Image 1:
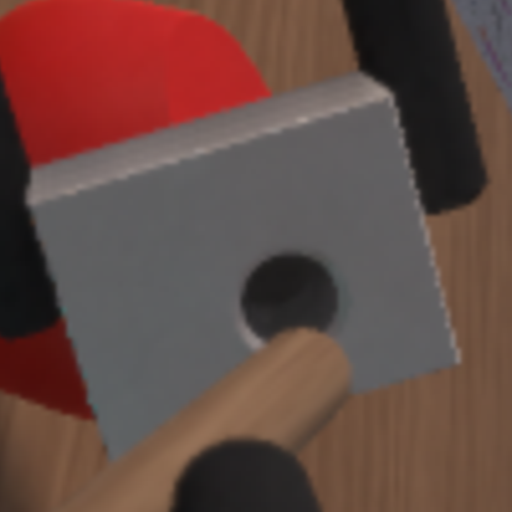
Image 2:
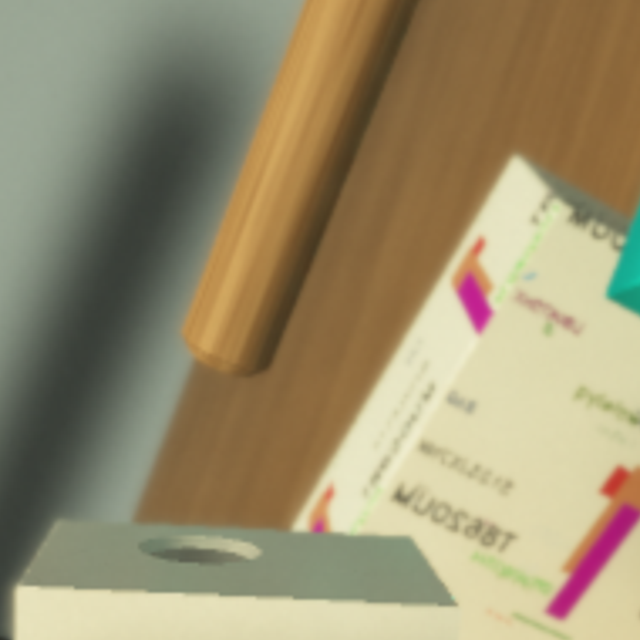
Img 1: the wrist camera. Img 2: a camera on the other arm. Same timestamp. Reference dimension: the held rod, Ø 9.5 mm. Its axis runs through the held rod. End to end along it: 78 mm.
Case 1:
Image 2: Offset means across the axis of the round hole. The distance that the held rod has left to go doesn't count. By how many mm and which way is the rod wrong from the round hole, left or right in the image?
1.2 mm right
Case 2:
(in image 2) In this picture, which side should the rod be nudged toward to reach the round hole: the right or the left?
It should be nudged toward the left.
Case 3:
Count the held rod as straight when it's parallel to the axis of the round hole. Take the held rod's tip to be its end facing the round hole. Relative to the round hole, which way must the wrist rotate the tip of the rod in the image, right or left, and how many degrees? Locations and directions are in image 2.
Right, 19 degrees
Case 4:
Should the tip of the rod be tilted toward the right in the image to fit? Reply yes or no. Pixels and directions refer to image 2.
yes
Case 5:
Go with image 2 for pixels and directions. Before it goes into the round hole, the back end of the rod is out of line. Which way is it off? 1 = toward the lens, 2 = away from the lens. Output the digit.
1
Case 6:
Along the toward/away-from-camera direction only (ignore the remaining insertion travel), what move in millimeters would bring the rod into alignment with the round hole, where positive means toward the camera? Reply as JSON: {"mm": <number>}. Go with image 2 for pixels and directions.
{"mm": 2.7}
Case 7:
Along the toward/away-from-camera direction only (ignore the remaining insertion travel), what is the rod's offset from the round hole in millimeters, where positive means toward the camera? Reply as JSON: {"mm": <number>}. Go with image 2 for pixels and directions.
{"mm": -2.7}
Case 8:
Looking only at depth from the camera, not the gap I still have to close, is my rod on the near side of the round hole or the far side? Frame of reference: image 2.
It's on the far side.
